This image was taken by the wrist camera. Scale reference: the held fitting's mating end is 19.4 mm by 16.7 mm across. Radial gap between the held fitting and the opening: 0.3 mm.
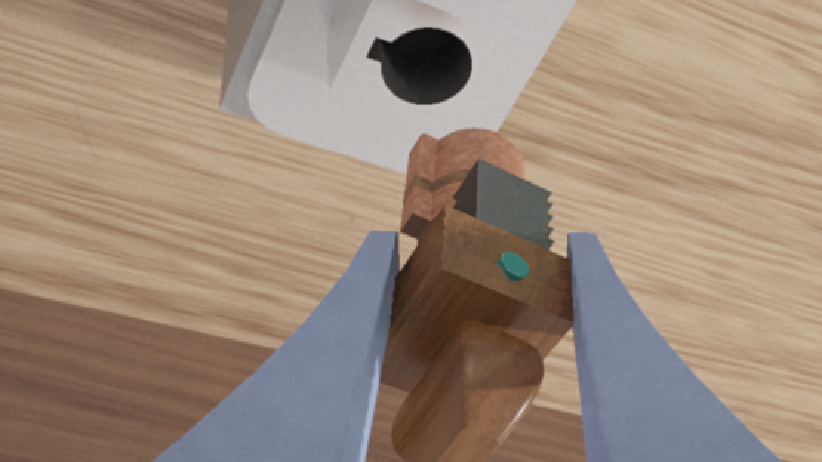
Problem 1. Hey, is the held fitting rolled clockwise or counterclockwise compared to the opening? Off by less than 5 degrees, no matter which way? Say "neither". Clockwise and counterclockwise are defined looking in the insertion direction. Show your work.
Across its tip, its midline runs from (425, 144) to (522, 188)
Matched to the opening, that would run from (424, 146) to (523, 187)
So it's rolled about 2° clockwise
Answer: neither
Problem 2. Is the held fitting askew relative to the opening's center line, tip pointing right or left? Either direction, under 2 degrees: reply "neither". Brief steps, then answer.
Tip at (474, 167)
50 mm back along its center line: (465, 395)
If it were straight, that would be at (519, 400)
The difference has a component of 51.9 px left
At about 7.57 px/mm, that's 51.9 / 7.57 = 6.9 mm
Its rear end leans asin(6.9 / 50) = 8° that way, so its tip points right
Answer: Right
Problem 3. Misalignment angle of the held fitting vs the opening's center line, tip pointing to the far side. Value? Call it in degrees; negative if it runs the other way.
3
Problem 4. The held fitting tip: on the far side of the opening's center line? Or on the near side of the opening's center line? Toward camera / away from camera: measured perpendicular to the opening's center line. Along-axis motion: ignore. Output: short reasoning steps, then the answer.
Tip at (474, 167), opening at (426, 67)
Gap along the axis ≈ 30.0 mm
Pushed straight in, it lands at (455, 67)
Its miss has a component of 4.8 px to the far side
Scale that way ≈ 4.53 px/mm
Offset = 4.8 / 4.53 = 1.1 mm
Answer: Far side
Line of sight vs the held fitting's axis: 37 degrees
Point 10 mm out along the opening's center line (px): (431, 98)
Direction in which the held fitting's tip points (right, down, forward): [0.00, -0.66, 0.75]
